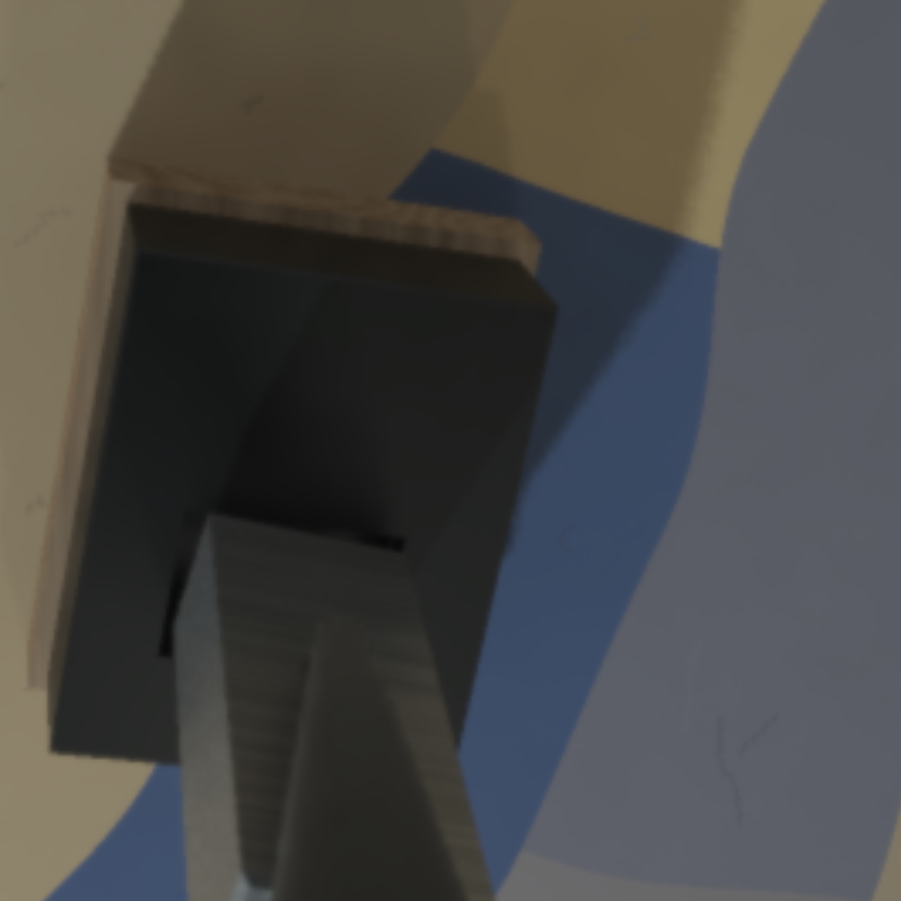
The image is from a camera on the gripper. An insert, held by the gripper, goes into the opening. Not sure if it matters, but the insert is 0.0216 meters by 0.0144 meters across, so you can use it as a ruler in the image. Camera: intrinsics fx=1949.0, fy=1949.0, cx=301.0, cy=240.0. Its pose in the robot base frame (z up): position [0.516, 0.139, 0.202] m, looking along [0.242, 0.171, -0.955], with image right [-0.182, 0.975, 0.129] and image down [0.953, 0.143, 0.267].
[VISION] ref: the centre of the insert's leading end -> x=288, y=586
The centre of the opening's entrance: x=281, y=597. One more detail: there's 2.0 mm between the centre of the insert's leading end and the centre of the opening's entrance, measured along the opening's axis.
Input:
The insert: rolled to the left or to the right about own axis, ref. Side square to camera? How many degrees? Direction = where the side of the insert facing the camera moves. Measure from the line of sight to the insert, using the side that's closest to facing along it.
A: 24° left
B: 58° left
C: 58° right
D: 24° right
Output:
D

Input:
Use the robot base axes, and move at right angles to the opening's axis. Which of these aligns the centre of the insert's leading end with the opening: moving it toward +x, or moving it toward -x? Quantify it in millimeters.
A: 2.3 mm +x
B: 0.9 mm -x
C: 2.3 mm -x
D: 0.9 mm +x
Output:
A

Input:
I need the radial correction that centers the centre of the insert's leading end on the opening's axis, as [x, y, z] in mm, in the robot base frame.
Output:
[2.3, 0.0, 0.0]

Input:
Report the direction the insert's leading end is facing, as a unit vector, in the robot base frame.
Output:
[-0.12, 0.02, -0.99]

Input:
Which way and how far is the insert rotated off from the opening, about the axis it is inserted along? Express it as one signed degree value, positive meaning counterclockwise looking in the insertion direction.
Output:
-5°

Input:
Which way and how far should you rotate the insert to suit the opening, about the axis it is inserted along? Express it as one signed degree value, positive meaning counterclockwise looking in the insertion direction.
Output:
+5°

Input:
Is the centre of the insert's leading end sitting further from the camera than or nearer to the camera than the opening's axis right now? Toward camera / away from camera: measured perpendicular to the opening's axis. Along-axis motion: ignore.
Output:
nearer

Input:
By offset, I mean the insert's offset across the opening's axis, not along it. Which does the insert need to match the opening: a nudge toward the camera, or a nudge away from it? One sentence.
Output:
It needs a nudge away from the camera.

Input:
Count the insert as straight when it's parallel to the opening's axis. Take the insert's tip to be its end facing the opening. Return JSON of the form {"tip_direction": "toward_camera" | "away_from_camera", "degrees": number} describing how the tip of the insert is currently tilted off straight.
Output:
{"tip_direction": "toward_camera", "degrees": 6}

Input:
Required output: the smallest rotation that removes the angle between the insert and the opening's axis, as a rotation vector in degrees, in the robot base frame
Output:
[-1, -7, 0]

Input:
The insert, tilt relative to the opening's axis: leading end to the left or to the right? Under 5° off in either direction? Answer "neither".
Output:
neither

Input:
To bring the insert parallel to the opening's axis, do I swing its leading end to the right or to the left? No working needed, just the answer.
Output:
left
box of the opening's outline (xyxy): [157, 510, 406, 680]
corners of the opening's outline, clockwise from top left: x=184, y=510, x=406, y=537, x=375, y=680, x=157, y=656
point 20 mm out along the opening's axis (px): x=306, y=687
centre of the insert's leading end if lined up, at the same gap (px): x=284, y=605
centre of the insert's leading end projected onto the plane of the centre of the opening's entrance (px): x=286, y=578
